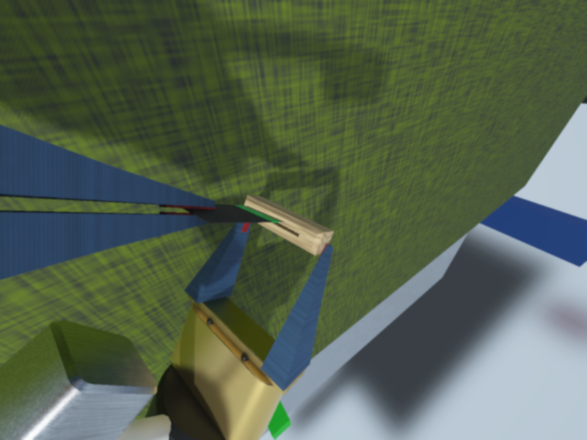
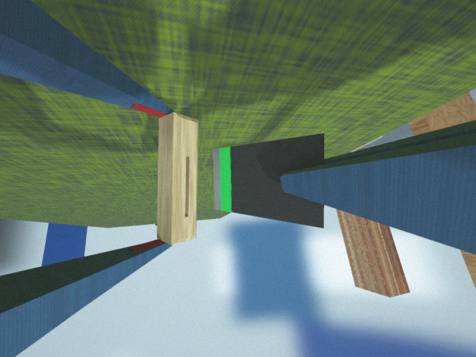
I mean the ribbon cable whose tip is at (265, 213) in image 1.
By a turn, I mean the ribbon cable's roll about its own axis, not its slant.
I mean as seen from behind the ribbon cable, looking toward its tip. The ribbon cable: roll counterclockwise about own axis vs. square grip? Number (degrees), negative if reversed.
-17
